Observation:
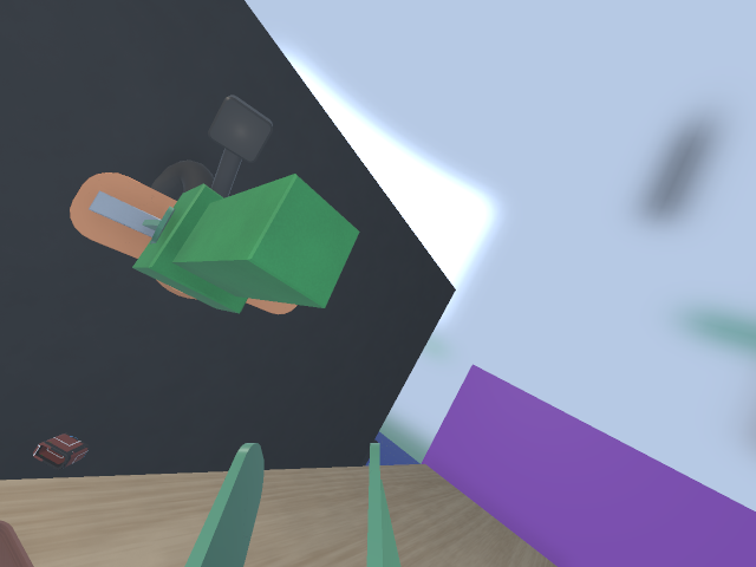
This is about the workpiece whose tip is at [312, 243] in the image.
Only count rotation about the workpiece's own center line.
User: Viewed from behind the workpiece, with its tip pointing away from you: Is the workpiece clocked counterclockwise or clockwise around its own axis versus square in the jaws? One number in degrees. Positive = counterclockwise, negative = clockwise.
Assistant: +4

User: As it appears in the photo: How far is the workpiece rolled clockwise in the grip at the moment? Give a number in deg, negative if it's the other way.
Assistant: +4

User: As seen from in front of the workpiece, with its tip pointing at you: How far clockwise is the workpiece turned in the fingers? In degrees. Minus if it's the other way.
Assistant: +4

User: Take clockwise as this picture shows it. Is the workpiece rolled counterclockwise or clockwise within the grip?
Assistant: clockwise
